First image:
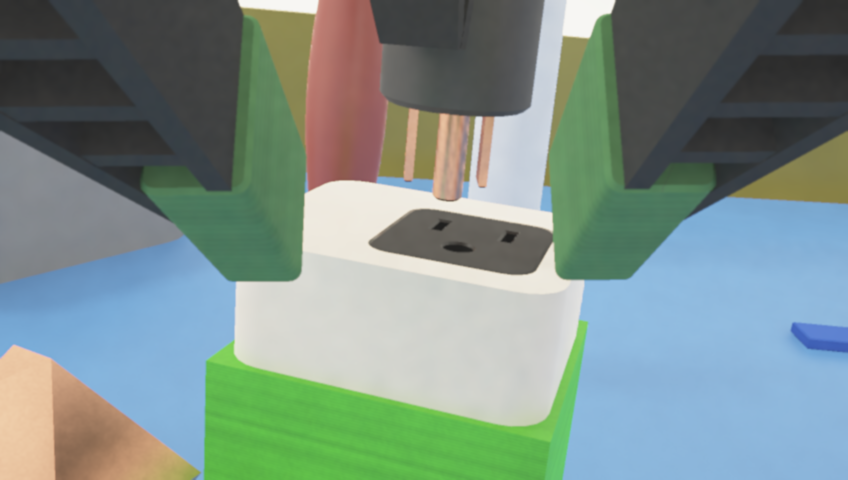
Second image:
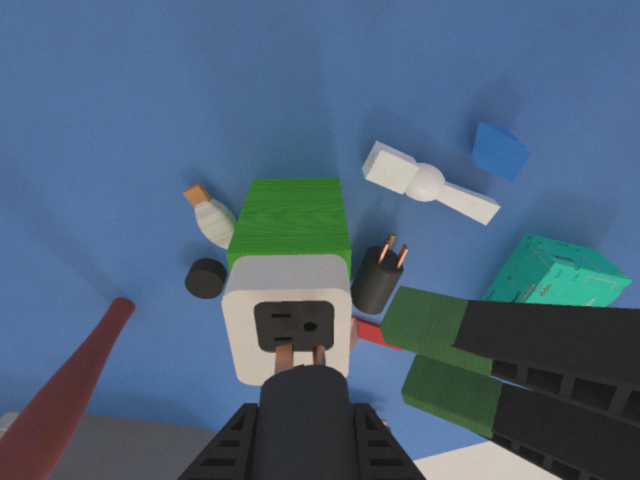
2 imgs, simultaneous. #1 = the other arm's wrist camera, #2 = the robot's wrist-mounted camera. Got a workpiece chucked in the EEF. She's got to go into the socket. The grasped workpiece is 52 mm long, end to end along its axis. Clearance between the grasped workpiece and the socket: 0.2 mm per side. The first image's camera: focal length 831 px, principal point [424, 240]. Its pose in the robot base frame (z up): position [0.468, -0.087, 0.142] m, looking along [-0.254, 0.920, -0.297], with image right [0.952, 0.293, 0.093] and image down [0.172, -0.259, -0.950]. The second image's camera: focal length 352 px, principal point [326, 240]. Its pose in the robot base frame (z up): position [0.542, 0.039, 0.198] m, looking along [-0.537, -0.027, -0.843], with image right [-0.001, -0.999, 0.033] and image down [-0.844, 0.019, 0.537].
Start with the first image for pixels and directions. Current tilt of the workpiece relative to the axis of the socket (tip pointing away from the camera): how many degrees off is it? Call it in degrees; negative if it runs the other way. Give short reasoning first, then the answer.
If it were straight, the workpiece would be seen about 76° from end-on
It's seen about 75° from end-on
Its rear end leans 76 - 75 = 1° towards the camera, so its tip points away from the camera
Final answer: 1
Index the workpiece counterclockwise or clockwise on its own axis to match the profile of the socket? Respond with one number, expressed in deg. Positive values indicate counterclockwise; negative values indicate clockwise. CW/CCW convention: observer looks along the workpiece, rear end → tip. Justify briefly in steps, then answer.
Across its tip, its midline runs from [403, 185] to [487, 192]
Matched to the socket, that would run from [405, 182] to [486, 195]
So it's rolled about 18° counterclockwise
Final answer: -18
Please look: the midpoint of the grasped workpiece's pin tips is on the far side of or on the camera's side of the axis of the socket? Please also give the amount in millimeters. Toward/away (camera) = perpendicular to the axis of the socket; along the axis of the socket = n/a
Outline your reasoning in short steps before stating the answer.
The first image: tip at [445, 188], socket at [466, 237]
The second image: tip at [303, 352], socket at [295, 327]
Let g be the gap along the axis, d the offset away from the first image's camera, and s the offset to the right in the first image
s ≈ -4.5 mm
In the first image it looks 7.8 mm out along the axis: 0.96 g + 0.29 d = 7.8
In the second image it looks 3.8 mm across the axis (right is positive): -0.95 d - 0.31 s = 3.8
Solving: g = 8.9 mm, d = -2.5 mm
Final answer: 2.5 mm to the camera's side
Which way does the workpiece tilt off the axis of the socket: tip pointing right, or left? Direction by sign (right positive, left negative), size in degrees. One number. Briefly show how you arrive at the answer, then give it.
Tip at [445, 188]
20 mm back along its center line: [457, 68]
If it were straight, that would be at [457, 68]
The difference has a component of 0.5 px left
At about 6.23 px/mm, that's 0.5 / 6.23 = 0.1 mm
Its rear end leans asin(0.1 / 20) = 0° that way
Final answer: 0
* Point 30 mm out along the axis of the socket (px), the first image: [486, 63]
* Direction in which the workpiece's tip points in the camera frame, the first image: [-0.09, 0.94, 0.33]
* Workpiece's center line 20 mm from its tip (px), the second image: [304, 401]
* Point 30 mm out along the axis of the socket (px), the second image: [291, 397]
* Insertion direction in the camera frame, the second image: [-0.03, -0.54, 0.84]
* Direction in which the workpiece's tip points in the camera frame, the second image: [-0.06, -0.53, 0.84]
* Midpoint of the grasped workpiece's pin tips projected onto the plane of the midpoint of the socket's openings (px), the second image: [304, 334]
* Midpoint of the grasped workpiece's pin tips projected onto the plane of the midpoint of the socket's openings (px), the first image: [440, 239]
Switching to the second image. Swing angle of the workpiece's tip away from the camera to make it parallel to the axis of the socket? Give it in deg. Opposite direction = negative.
0
